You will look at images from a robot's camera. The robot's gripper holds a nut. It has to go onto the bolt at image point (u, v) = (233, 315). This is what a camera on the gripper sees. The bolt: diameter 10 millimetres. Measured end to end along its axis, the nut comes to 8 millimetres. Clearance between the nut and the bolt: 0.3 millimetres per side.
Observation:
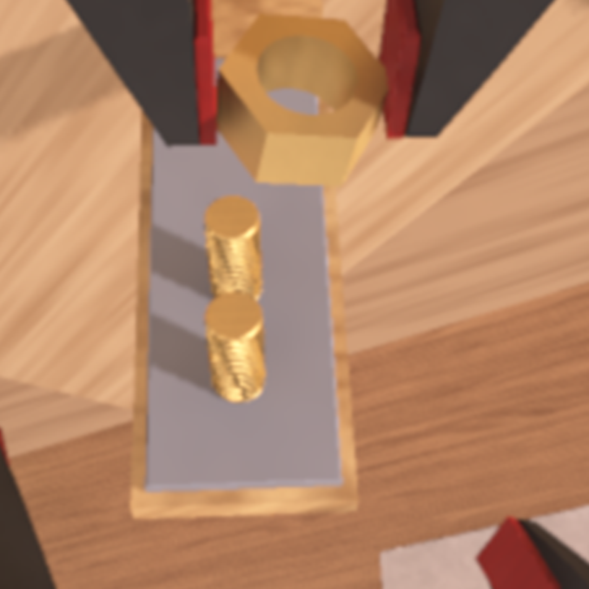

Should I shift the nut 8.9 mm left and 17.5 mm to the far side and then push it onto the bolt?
No. Tilt the nut's tail end 9 deg left, pivoting on its leading end. Then make that move, and push it straight on.
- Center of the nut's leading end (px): (293, 126)
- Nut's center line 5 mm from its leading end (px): (301, 96)
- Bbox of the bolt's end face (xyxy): [205, 290, 262, 340]
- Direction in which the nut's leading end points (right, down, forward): [-0.15, 0.49, 0.86]
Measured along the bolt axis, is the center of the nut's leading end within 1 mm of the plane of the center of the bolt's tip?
No
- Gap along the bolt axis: 69.5 mm
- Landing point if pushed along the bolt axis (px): (292, 407)
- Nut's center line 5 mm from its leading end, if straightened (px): (293, 96)
